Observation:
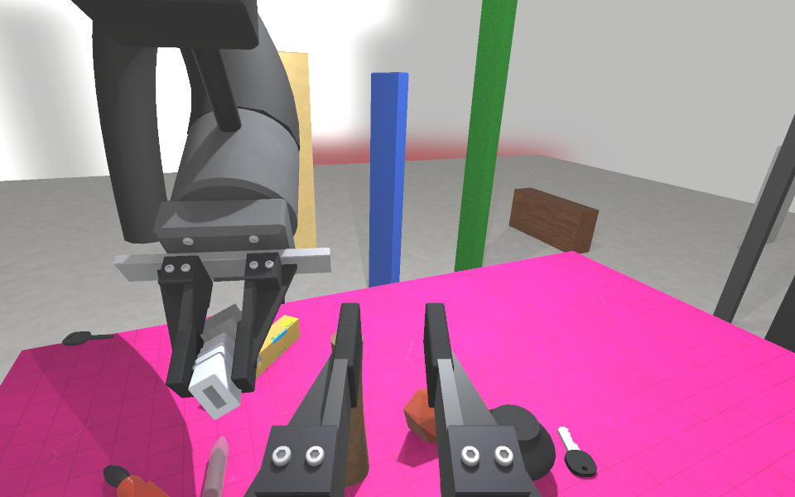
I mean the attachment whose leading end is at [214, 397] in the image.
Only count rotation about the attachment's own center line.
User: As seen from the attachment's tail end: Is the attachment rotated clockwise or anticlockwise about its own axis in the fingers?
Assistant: Clockwise
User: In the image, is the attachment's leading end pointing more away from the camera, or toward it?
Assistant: Toward
